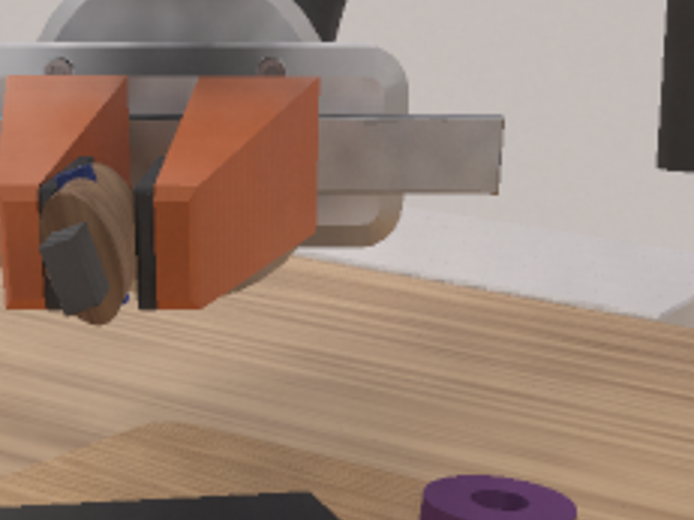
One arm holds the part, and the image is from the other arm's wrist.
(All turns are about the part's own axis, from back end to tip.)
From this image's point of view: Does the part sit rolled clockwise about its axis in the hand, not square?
no

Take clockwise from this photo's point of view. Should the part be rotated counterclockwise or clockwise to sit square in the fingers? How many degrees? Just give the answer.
18.5° clockwise

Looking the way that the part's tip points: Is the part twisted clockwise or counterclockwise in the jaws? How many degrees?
18.5° clockwise
